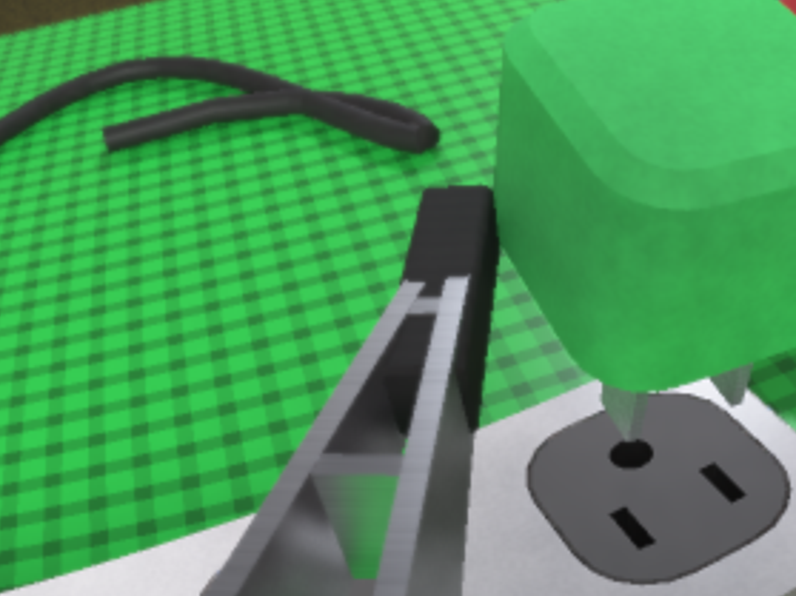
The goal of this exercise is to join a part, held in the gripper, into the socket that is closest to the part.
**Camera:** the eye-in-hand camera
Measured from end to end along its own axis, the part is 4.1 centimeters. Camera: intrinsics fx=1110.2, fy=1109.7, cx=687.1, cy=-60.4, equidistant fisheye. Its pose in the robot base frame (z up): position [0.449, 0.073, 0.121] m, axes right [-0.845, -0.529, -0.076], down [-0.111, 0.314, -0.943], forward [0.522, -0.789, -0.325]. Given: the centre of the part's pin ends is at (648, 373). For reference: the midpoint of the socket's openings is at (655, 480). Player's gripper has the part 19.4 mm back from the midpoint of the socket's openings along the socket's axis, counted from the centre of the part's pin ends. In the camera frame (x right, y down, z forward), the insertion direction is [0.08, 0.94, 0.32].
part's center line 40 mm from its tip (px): (705, 73)
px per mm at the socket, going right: 8.2
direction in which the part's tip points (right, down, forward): [-0.15, 0.90, 0.42]
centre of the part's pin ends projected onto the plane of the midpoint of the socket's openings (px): (664, 488)
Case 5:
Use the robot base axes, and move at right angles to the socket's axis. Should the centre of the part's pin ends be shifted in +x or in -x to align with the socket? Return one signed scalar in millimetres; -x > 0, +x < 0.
-1.7
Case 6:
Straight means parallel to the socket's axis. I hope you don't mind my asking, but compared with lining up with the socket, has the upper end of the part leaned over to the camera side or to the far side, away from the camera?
Camera side
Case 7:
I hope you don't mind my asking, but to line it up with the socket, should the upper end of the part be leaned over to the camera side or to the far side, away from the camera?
Far side
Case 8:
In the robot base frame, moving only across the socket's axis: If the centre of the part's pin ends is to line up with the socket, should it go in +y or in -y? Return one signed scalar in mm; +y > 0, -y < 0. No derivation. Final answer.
-0.6
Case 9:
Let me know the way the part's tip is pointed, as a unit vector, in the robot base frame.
[0.24, 0.03, -0.97]
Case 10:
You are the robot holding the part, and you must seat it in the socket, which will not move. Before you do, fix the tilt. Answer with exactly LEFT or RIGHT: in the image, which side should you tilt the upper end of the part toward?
LEFT
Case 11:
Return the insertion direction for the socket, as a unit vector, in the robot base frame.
[0.00, 0.00, -1.00]
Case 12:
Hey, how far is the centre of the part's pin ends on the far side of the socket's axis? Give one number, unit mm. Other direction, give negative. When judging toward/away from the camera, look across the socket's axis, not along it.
-1.5
